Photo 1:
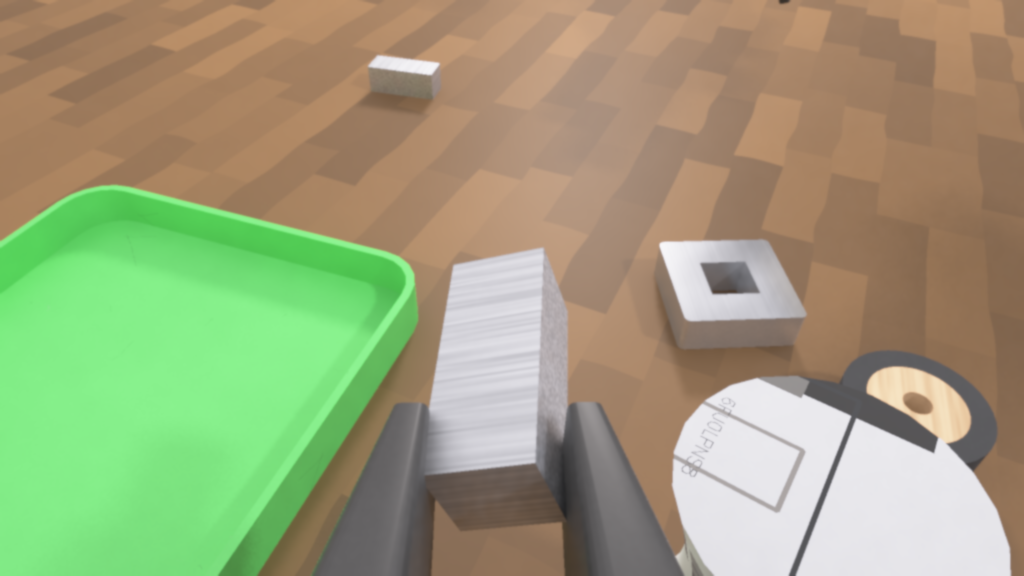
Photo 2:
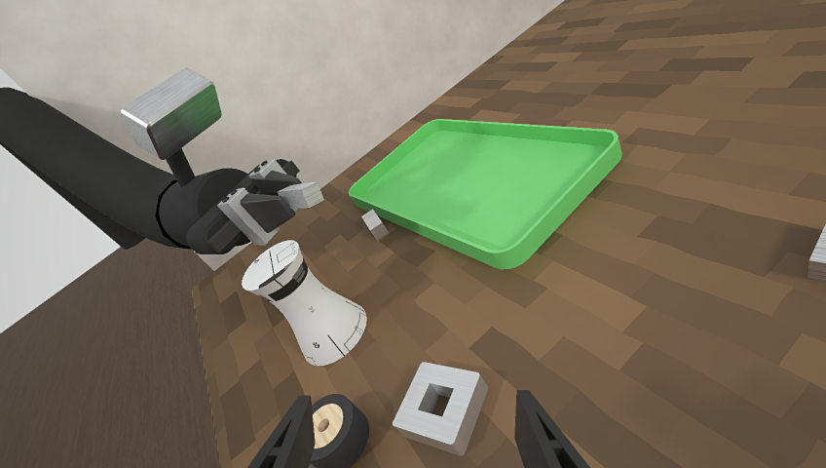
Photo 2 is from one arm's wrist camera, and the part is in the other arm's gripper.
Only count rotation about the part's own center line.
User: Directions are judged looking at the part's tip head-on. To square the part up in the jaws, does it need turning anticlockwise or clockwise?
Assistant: Anticlockwise
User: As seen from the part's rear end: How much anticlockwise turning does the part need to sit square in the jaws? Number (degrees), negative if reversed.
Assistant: -18
